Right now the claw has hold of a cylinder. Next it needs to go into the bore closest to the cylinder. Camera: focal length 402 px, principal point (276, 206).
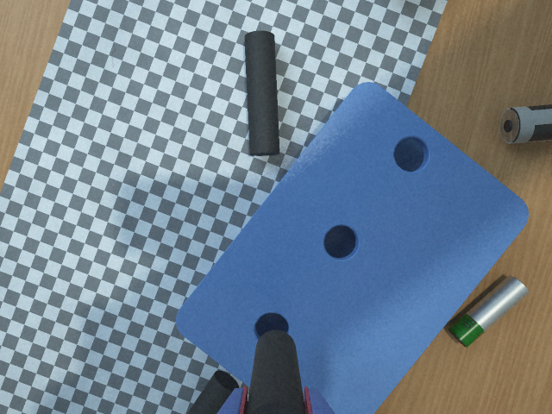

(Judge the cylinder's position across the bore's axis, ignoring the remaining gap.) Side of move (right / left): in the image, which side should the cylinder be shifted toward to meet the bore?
Left
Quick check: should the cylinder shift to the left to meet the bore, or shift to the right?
It should shift to the left.
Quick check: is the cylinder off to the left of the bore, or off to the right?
It's off to the right.
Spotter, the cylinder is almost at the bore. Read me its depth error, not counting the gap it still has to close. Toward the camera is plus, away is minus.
+3.9 mm
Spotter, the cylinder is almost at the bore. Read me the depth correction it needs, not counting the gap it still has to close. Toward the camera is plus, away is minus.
-3.9 mm
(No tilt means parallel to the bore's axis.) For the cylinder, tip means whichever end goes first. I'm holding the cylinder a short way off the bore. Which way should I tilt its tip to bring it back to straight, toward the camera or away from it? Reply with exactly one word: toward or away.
toward
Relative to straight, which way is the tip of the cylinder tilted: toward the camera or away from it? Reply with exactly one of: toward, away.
away
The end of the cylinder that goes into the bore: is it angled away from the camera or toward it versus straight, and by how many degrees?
Away from the camera, 3°
